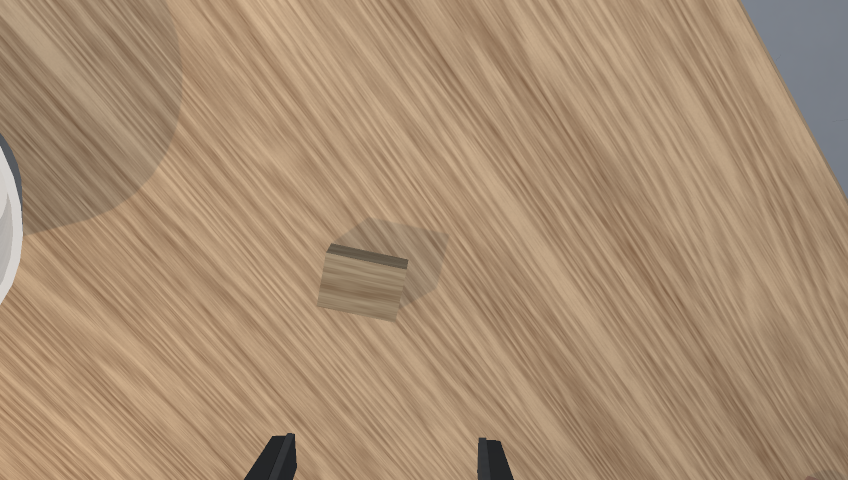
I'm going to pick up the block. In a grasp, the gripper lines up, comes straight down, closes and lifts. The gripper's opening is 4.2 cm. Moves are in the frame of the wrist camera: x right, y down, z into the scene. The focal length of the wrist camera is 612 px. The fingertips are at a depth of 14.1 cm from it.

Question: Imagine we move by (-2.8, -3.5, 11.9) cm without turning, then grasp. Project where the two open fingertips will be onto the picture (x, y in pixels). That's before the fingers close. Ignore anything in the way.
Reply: (288, 272) and (386, 273)

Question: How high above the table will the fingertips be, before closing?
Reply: 0.5 cm

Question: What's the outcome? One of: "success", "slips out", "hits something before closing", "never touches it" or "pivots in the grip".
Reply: hits something before closing

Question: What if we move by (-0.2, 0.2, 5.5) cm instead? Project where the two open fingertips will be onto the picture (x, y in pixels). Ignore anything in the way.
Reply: (326, 396) and (456, 398)

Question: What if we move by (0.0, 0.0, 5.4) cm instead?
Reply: (331, 392) and (462, 395)
